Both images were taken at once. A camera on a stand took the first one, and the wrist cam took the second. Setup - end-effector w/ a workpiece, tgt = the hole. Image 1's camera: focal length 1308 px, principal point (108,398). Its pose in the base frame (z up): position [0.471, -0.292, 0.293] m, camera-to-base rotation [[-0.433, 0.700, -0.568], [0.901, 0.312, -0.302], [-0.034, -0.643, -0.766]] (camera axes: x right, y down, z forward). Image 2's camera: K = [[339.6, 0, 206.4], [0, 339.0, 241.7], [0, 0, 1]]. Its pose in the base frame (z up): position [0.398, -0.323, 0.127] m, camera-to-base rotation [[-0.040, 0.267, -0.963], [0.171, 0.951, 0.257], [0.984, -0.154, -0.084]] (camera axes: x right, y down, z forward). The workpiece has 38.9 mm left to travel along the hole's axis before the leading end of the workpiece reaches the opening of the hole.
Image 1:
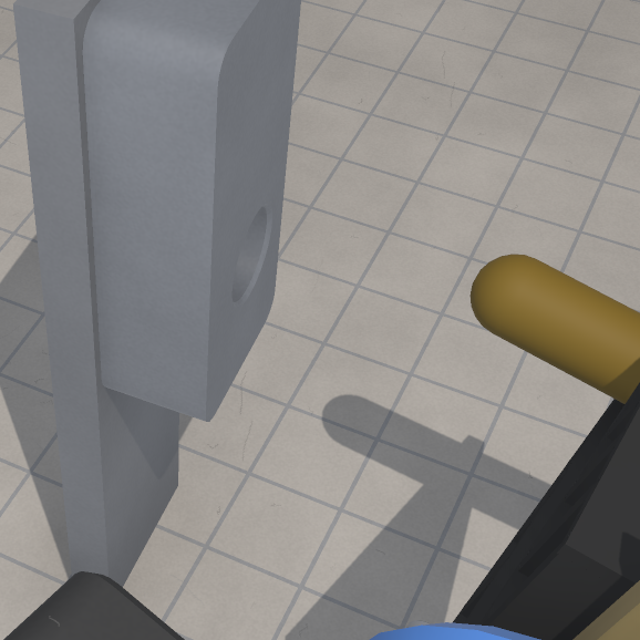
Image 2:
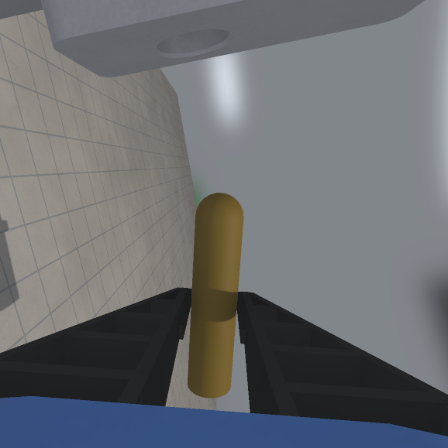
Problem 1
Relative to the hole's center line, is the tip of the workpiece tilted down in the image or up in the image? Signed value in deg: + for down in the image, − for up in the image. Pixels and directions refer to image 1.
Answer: -12
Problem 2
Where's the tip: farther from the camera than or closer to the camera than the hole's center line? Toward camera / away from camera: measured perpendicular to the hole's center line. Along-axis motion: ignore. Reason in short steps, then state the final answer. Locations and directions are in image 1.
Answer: Image 1: tip at (476,276), hole at (252,256)
Image 2: tip at (220,193), hole at (193,44)
Let g be the gap along the axis, d the offset away from image 1's camera, and s the offset downward in image 1
s ≈ -7.8 mm
In image 1 it looks 39.4 mm out along the axis: 0.97 g + 0.23 d = 39.4
In image 2 it looks 0.9 mm across the axis (right is positive): -0.68 d - 0.74 s = 0.9
Solving: g = 38.9 mm, d = 7.2 mm
=> Farther
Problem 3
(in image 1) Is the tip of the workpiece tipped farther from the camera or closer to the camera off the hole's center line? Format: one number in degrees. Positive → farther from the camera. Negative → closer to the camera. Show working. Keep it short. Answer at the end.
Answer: If it were straight, the workpiece would be seen about 86° from end-on
It's seen about 92° from end-on
Its tail end leans 92 - 86 = 6° farther from the camera, so its tip points closer to the camera
=> -6
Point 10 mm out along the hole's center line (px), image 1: (303,271)
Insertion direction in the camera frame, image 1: [-0.90, -0.31, 0.30]
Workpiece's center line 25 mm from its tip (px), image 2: (216,270)
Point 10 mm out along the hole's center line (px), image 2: (200,87)
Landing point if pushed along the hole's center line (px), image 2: (198,55)
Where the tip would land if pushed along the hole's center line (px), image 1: (273,218)
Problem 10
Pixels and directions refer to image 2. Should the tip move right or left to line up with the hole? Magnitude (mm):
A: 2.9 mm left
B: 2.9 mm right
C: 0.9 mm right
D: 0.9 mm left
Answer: D
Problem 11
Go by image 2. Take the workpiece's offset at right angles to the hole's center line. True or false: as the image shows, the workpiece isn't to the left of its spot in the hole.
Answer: True
